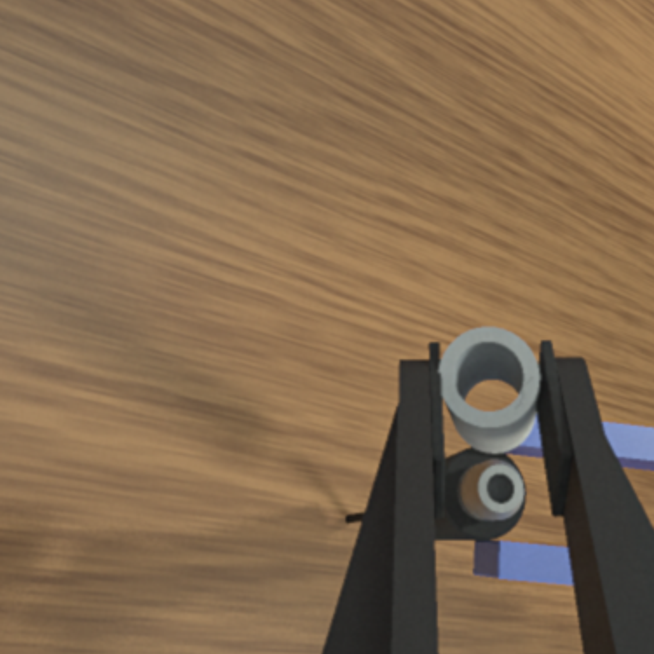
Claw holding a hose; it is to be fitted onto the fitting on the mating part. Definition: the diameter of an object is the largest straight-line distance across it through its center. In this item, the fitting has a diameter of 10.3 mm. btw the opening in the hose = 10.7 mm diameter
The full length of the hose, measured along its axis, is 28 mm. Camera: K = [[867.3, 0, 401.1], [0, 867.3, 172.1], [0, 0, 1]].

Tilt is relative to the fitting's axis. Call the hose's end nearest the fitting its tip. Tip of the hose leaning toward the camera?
No
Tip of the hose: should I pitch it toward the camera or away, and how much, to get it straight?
Toward, 13°
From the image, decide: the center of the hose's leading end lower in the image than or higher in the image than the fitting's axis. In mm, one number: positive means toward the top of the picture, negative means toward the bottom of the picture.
13.0
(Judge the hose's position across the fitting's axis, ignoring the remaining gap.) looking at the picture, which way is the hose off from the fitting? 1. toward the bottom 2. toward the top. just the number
2
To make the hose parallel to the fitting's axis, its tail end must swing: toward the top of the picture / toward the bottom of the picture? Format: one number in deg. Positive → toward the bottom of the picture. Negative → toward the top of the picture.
8
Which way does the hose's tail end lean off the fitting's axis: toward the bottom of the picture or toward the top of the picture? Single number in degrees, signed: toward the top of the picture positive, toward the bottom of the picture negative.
8
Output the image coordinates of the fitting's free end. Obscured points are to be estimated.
(500, 488)
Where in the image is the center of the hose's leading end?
(493, 409)
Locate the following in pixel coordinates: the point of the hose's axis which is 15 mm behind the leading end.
(490, 393)
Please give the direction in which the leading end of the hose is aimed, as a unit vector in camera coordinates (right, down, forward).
[0.12, 0.43, 0.90]
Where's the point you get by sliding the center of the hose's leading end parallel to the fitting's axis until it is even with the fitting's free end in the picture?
(490, 411)
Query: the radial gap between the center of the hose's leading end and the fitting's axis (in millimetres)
13.4 mm
